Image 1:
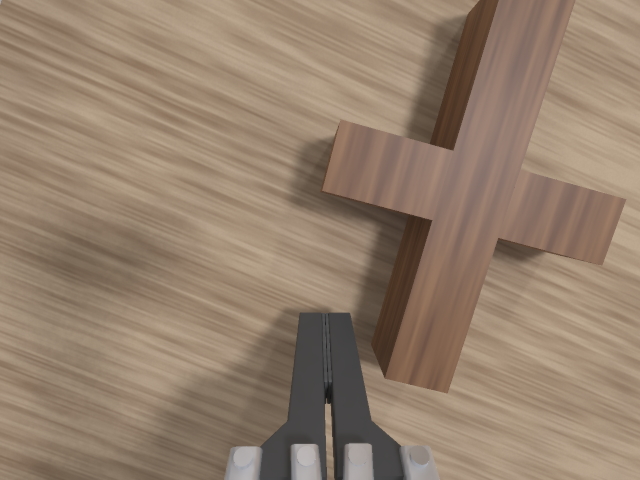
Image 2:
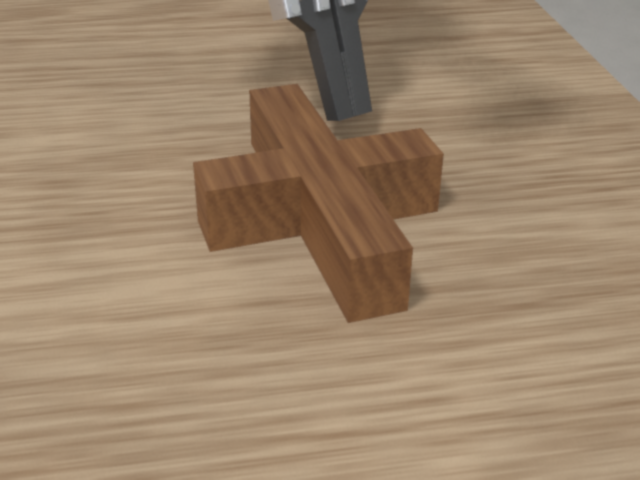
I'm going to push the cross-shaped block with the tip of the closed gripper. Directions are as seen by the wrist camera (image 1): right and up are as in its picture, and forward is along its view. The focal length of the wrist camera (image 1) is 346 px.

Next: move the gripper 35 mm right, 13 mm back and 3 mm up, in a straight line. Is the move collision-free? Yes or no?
No
